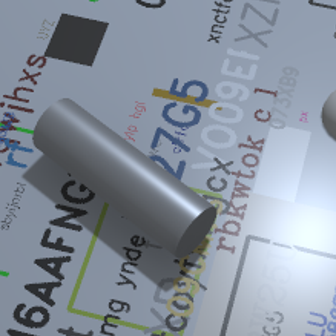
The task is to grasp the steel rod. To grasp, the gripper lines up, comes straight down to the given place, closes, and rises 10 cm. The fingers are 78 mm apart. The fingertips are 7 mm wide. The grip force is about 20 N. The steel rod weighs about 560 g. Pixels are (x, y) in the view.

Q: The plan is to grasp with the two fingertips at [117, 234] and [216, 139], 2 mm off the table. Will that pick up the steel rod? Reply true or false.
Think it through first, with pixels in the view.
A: Way in: clear.
The fingers overlap it by 28 mm from their tips.
Width at the pads: 30 mm
Once gripped, the pads press on it head-on.
Weight: about 560 g
Center of mass: [123, 176], 15 mm horizontally from the middle of where it's gripped
The pads can hold that.
Answer: true
